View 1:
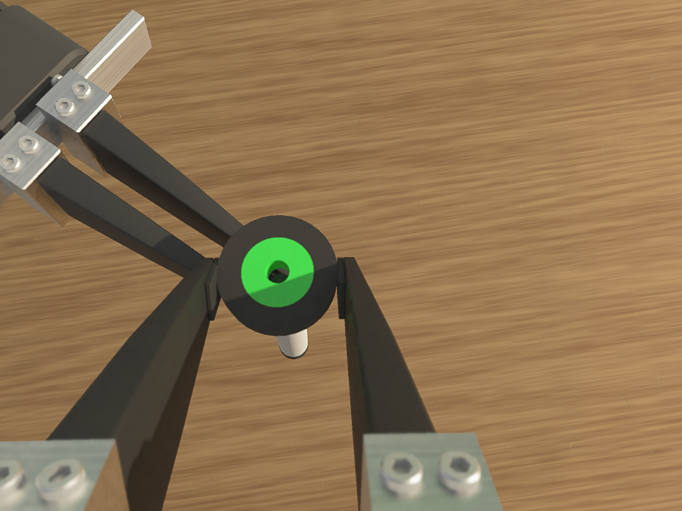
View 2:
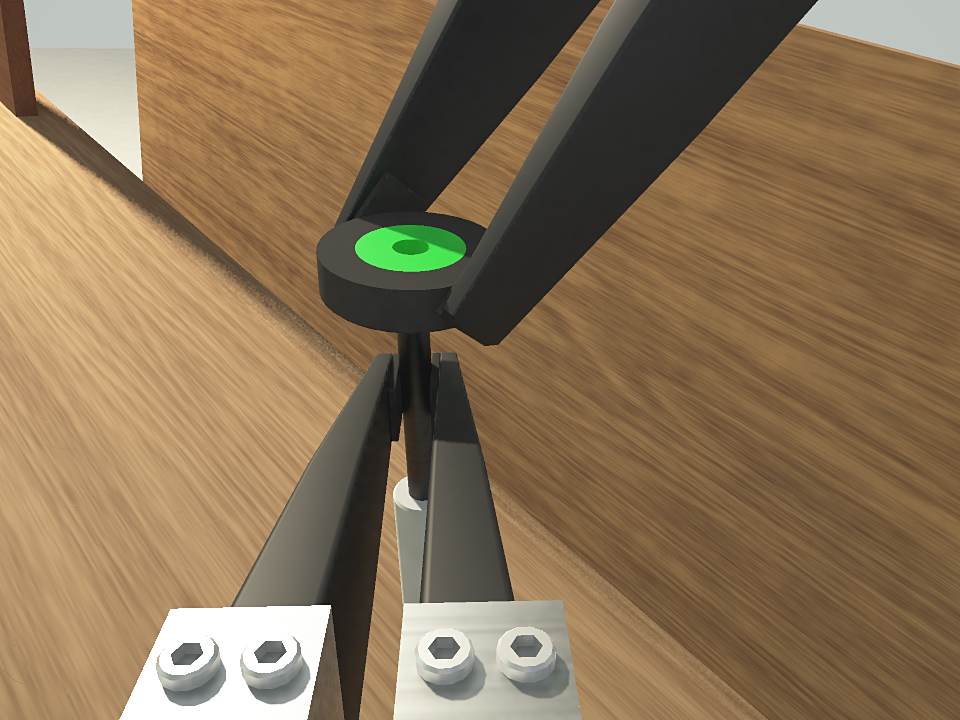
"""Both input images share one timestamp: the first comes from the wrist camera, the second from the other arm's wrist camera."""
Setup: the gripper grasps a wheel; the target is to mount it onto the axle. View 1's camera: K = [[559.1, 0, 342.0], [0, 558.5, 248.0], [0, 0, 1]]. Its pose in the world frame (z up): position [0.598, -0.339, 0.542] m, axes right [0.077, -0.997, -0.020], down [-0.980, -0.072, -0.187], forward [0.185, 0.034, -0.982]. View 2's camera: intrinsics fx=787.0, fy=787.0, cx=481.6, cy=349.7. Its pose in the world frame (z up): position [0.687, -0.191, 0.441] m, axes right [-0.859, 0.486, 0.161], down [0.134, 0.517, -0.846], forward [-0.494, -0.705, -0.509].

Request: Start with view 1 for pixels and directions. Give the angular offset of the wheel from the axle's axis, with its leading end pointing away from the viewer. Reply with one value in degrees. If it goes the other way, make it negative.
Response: 2.4

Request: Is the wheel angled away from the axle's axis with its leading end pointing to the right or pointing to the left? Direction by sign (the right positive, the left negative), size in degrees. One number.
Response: 1.1

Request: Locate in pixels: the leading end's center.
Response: [279, 279]

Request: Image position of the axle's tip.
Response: [280, 283]

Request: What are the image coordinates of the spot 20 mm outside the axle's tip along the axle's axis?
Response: [276, 264]

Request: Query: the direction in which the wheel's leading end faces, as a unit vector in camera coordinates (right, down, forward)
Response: [-0.04, 0.29, 0.95]

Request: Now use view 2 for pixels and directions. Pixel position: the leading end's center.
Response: [411, 289]

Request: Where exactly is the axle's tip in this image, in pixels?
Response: [412, 312]

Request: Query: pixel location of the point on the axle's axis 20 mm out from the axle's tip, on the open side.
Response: [406, 221]

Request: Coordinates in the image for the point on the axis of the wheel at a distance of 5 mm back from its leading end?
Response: [411, 266]

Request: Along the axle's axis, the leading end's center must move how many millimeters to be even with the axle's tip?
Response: 5.3 mm

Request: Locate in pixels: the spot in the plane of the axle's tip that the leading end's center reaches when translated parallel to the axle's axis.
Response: [412, 312]

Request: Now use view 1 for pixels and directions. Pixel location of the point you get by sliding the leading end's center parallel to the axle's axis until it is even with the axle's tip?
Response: [280, 283]

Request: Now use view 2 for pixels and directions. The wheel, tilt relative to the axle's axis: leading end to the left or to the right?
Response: left

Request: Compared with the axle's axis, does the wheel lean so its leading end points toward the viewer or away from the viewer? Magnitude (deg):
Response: 0.8° toward
